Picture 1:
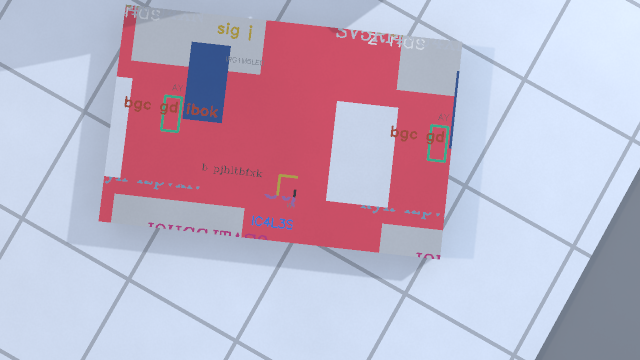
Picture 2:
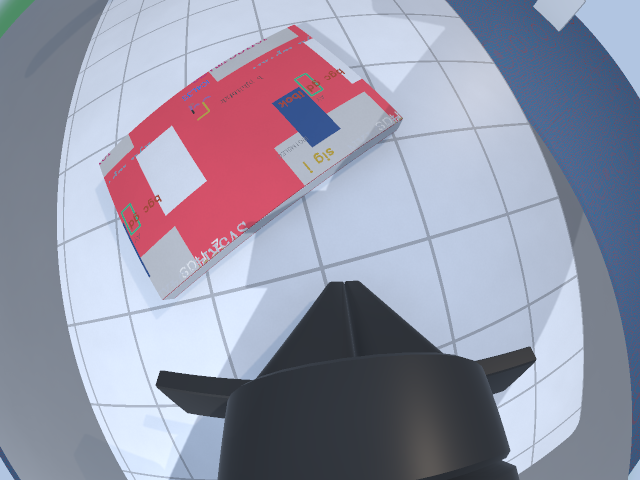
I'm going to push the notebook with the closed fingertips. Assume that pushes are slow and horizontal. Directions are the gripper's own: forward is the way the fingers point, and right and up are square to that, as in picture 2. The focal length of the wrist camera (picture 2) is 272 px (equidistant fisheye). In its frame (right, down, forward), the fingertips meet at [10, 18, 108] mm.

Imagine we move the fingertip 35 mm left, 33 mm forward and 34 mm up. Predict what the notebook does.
It slides along with almost no turn.
